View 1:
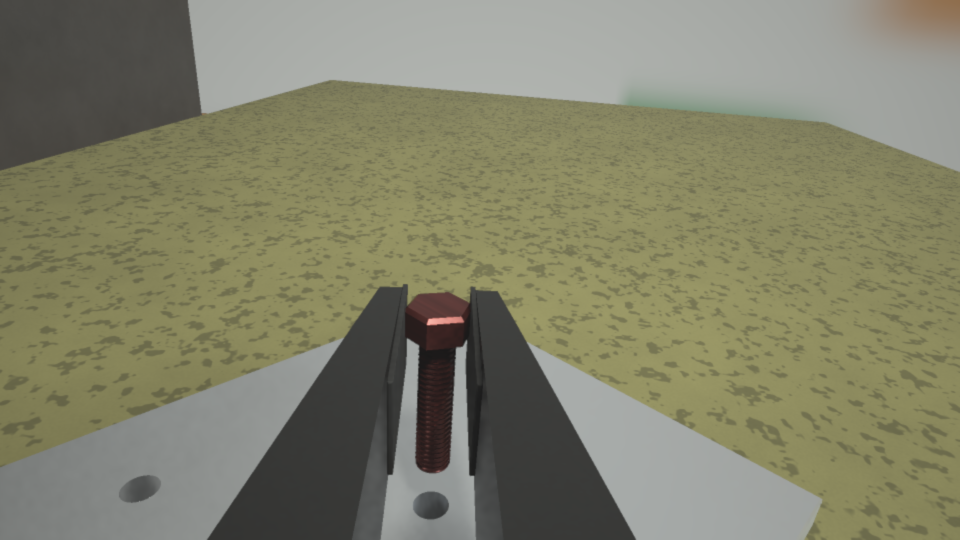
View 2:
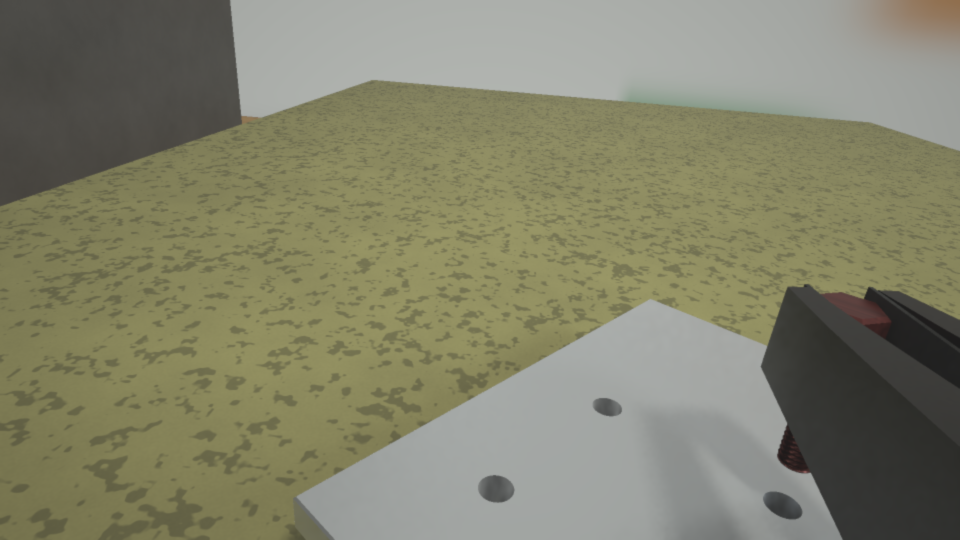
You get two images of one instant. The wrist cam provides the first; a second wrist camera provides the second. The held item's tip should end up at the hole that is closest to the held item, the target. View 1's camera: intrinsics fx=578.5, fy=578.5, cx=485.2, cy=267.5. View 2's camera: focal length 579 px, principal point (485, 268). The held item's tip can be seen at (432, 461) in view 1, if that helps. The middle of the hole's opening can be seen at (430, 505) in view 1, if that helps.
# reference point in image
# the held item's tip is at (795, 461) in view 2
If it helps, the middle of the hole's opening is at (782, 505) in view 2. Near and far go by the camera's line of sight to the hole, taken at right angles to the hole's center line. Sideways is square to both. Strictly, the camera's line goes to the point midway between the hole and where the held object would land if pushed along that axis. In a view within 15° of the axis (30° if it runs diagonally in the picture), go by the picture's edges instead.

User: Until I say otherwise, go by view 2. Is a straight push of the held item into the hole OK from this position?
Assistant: Yes. It's lined up and straight, so push it straight in.

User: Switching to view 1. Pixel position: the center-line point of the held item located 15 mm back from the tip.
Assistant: (435, 387)

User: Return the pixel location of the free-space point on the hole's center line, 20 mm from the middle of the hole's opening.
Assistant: (434, 411)

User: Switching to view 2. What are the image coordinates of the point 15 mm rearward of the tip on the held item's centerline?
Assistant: (821, 387)

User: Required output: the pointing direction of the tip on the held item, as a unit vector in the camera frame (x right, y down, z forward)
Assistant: [-0.07, 0.92, 0.39]

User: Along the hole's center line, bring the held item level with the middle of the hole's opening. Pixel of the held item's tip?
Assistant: (780, 502)

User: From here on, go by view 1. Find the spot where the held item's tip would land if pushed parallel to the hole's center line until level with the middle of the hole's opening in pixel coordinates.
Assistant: (430, 502)
